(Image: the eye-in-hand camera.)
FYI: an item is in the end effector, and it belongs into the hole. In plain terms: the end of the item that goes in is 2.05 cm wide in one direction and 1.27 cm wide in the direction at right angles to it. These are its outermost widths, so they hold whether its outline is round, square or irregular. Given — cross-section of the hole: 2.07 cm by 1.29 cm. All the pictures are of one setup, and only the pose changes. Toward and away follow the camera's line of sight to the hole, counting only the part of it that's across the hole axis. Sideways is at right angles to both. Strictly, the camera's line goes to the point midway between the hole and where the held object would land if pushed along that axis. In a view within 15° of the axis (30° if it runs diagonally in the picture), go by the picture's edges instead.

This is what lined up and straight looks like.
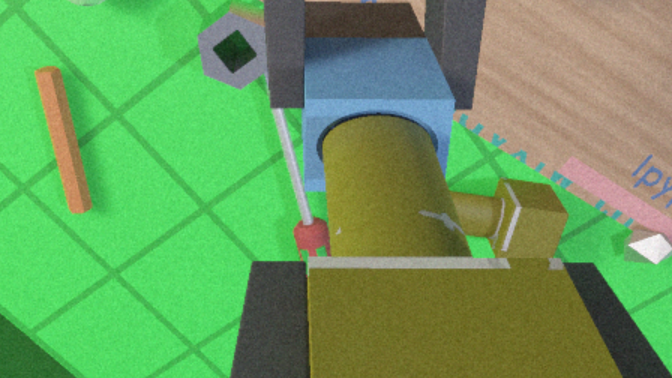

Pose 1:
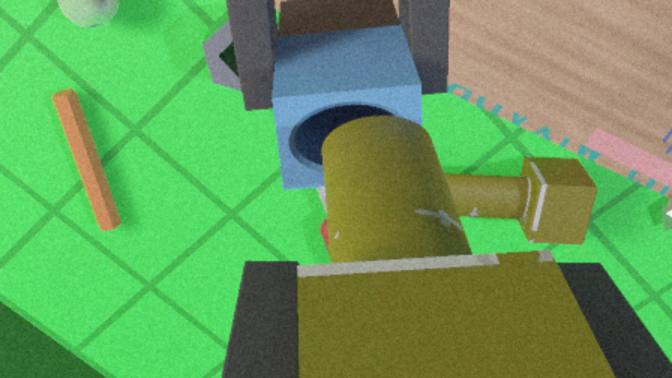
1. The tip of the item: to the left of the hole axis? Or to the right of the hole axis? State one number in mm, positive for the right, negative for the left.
4.7
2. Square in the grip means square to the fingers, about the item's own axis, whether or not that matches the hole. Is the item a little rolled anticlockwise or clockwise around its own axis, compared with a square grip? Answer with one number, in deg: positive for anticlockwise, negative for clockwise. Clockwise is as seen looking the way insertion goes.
5
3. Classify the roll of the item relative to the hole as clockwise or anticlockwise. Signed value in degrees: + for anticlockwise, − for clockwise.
-2
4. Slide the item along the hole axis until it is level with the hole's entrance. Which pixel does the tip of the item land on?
[376, 146]
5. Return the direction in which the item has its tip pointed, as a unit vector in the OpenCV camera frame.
[-0.01, -0.52, 0.85]

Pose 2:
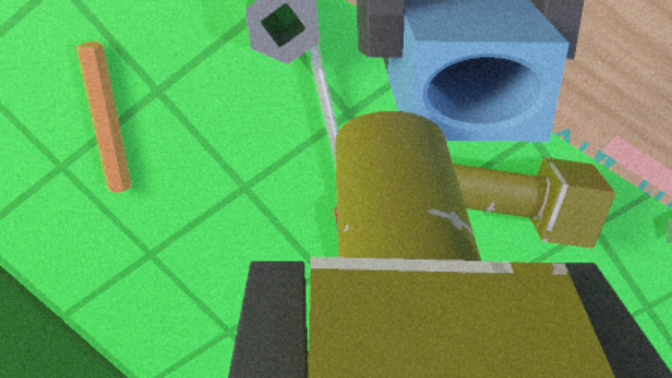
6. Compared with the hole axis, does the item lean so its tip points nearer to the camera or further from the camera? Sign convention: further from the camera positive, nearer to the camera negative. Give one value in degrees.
0
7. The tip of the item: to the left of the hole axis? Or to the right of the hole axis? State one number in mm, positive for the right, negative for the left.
-19.0
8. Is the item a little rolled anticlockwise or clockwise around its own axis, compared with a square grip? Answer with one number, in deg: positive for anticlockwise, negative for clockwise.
0
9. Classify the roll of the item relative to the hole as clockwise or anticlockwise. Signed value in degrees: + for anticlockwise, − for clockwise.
0
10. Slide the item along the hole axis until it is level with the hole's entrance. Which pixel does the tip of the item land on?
[389, 138]
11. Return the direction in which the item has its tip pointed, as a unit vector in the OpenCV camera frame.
[0.02, -0.54, 0.84]

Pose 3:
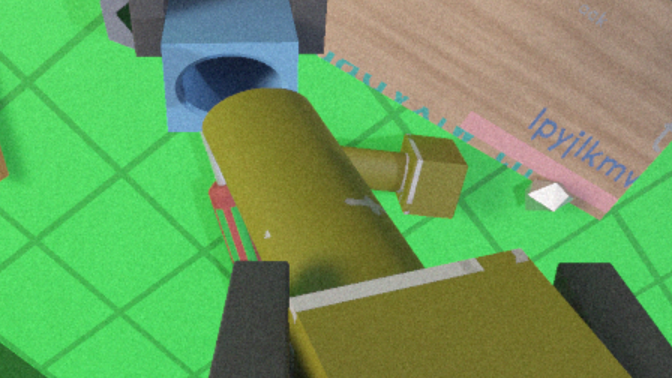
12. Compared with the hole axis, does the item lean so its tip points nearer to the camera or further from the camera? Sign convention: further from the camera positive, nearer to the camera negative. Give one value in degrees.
-7
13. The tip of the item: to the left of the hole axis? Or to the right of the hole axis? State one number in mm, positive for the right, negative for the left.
4.7
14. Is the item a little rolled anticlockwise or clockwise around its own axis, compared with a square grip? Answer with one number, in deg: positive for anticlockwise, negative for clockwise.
-1
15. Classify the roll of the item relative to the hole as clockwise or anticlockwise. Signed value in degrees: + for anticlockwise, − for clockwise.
0
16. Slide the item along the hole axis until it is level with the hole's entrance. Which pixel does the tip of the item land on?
[254, 72]
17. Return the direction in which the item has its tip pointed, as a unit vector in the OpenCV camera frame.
[-0.33, -0.60, 0.73]

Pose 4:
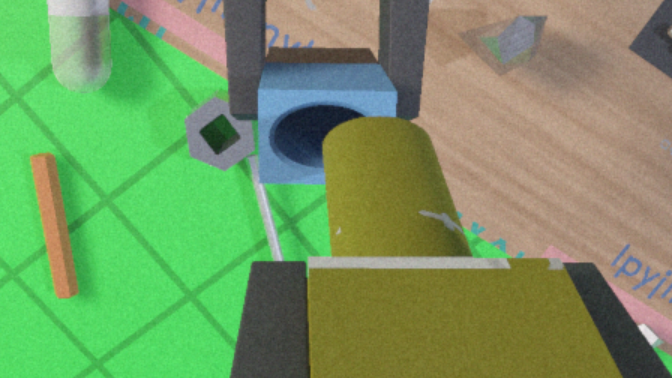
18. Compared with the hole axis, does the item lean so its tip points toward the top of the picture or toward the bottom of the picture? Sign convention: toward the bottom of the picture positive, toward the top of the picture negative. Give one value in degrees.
-11
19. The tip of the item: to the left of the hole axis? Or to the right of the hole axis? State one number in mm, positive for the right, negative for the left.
9.2
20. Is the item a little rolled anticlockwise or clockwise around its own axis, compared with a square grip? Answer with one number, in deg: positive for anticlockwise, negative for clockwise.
0
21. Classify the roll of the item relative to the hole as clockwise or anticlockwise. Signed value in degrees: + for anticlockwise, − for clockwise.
0
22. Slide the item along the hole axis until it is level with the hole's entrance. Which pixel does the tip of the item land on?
[372, 135]
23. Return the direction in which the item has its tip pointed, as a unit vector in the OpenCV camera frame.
[-0.01, -0.52, 0.85]

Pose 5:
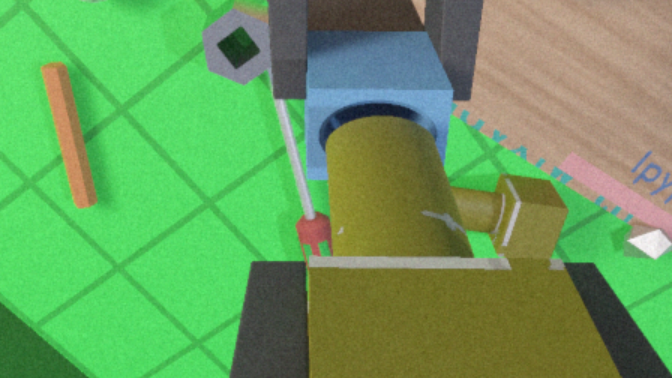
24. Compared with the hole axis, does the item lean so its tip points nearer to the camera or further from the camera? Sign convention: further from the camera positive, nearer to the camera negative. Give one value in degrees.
0
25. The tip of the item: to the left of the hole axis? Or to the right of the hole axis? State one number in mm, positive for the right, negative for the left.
0.1
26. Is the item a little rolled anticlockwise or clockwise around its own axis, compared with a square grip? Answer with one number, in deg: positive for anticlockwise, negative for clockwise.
0
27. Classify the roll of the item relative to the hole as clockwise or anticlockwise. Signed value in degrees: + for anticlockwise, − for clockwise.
0
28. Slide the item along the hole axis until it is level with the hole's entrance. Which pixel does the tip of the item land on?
[378, 136]
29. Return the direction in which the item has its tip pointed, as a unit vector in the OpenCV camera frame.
[0.00, -0.52, 0.85]

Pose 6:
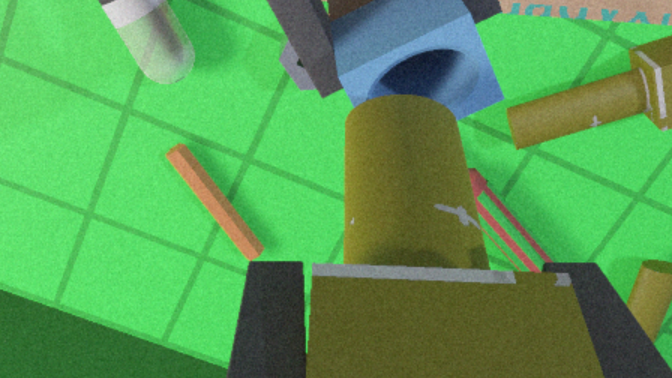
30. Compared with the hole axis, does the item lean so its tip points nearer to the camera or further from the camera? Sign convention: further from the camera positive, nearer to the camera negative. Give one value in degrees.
-4
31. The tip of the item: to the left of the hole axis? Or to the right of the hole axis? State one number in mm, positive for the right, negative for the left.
-5.9
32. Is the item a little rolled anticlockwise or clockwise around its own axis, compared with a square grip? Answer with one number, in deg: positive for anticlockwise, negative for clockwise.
0
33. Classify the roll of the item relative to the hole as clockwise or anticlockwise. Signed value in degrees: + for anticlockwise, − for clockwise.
-28
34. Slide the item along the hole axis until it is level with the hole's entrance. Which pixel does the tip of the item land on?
[394, 102]
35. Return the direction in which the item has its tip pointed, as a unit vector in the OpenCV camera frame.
[0.05, -0.59, 0.80]

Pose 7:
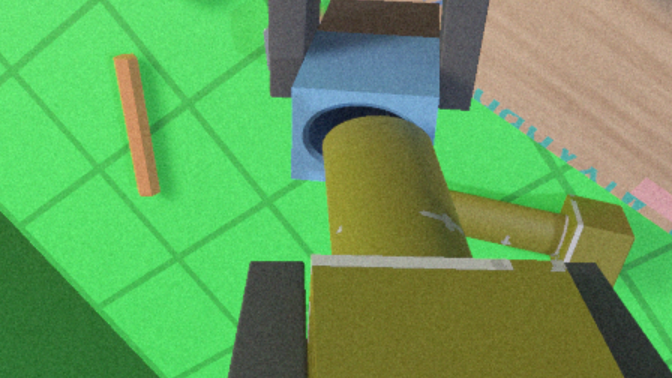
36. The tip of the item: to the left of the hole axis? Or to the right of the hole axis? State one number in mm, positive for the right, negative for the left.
3.1
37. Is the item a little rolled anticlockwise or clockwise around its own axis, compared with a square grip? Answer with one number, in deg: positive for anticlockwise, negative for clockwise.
-1
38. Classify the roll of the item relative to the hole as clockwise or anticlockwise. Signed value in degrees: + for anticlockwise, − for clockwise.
-1
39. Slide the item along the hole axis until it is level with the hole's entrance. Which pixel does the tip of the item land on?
[378, 143]
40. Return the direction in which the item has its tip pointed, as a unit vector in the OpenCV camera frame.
[-0.01, -0.52, 0.85]
